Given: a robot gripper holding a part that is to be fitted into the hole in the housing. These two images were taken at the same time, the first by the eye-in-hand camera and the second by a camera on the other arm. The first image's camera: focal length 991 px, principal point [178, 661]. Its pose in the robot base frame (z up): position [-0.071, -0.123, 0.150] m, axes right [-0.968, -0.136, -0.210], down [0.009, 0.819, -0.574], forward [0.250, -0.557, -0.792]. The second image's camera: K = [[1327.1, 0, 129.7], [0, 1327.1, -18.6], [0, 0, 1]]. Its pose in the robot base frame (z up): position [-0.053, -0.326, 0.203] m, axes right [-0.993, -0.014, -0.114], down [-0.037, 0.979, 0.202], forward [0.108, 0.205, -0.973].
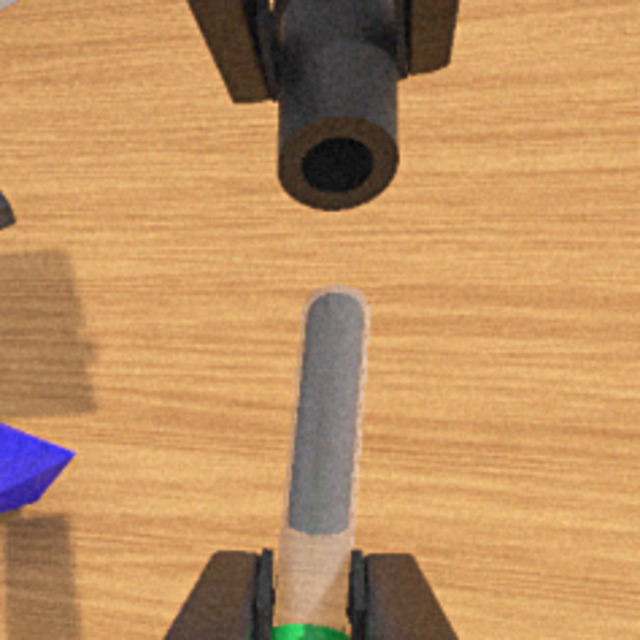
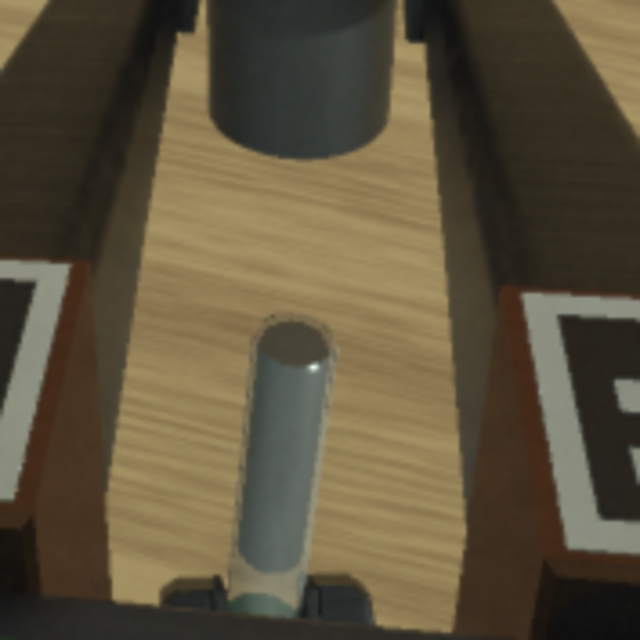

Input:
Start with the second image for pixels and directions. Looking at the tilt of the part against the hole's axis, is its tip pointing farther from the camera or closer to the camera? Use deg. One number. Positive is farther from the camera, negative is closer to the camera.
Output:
1

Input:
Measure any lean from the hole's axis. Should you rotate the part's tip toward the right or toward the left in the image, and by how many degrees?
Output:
Toward the left, 4°

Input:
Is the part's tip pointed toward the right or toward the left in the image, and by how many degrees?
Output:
Toward the right, 4°

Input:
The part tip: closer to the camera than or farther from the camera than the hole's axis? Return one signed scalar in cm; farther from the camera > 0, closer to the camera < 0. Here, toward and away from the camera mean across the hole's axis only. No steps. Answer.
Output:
-0.40
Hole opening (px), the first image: [337, 166]
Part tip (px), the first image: [336, 305]
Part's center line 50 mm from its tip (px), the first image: [309, 617]
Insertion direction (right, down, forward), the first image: [0.05, -0.95, 0.31]
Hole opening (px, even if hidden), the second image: [298, 106]
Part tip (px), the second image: [295, 338]
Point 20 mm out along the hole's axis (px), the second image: [293, 249]
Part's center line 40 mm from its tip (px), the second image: [267, 566]
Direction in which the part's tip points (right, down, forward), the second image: [0.03, -0.88, -0.47]
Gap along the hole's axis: 3.00 cm
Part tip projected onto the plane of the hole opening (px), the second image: [301, 127]
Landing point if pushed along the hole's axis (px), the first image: [337, 146]
